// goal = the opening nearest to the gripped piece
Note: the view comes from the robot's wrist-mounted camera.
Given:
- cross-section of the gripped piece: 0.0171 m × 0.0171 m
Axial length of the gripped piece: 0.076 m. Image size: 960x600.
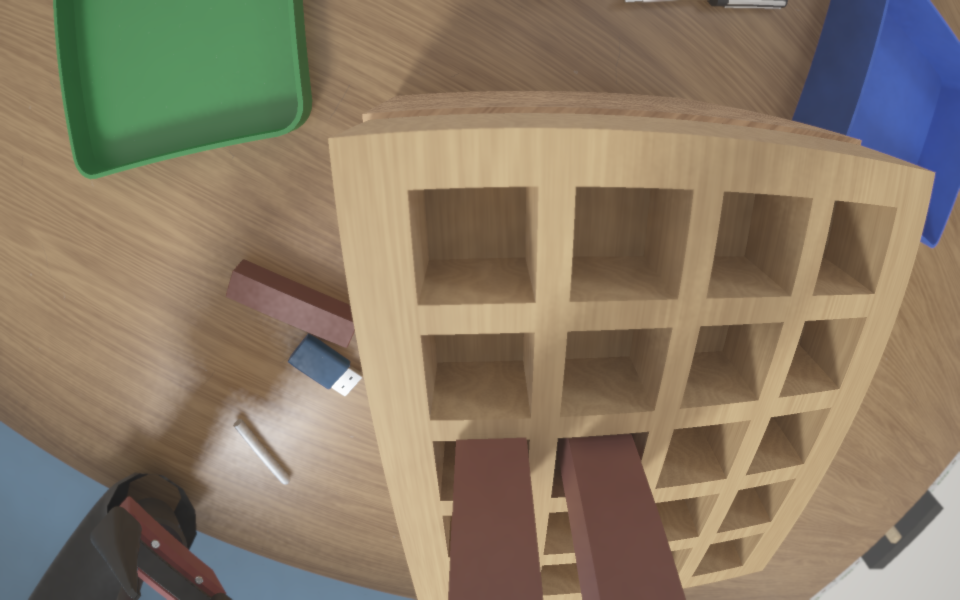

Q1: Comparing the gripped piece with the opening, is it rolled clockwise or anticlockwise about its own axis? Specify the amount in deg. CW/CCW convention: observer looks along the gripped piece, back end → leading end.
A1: Anticlockwise, 0.5 deg
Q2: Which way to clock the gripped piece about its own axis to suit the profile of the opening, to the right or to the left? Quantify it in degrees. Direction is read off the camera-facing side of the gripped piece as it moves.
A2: Right, 0.5 deg
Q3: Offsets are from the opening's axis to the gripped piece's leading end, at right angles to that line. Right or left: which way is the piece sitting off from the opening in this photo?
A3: right
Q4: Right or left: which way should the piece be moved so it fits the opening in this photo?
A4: left
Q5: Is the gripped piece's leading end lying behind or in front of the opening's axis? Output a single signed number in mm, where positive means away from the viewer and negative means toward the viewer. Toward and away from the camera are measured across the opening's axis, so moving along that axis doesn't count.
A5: -5
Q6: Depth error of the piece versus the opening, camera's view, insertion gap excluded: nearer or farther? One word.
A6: nearer
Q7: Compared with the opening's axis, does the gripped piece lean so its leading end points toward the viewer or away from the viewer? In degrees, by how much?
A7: 0.0 deg
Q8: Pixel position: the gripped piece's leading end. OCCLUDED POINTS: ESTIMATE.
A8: (491, 460)
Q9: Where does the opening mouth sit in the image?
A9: (482, 472)
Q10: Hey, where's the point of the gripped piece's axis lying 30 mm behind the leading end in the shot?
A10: (494, 559)
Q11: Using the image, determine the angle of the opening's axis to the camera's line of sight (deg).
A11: 48.2 deg
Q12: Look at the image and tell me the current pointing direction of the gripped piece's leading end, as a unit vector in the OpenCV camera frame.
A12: [0.00, -0.46, 0.89]
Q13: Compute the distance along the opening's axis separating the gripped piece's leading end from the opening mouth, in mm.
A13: 0 mm
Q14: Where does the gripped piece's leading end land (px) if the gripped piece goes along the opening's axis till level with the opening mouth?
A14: (491, 459)
